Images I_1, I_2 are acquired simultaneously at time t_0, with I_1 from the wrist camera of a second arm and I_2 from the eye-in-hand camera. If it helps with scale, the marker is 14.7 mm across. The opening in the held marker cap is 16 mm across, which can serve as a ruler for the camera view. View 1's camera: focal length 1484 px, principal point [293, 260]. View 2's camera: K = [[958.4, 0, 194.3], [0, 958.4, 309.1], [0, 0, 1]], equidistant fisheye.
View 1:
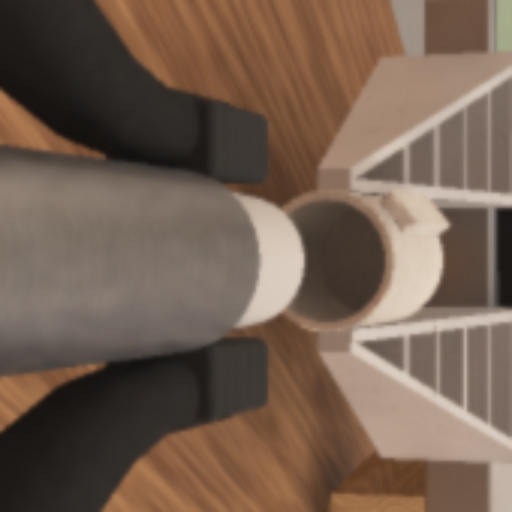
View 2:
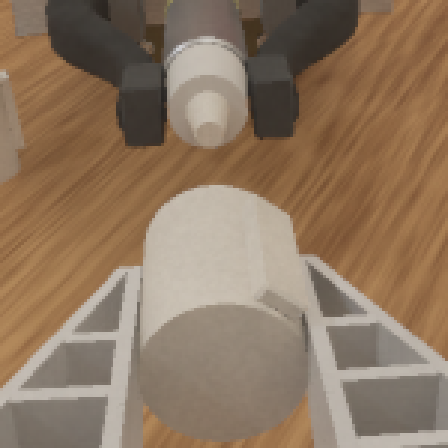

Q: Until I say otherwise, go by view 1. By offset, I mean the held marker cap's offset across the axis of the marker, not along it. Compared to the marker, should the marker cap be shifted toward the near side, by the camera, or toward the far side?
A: Toward the near side, 4 mm.
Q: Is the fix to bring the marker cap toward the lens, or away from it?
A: Toward the lens, 4 mm.
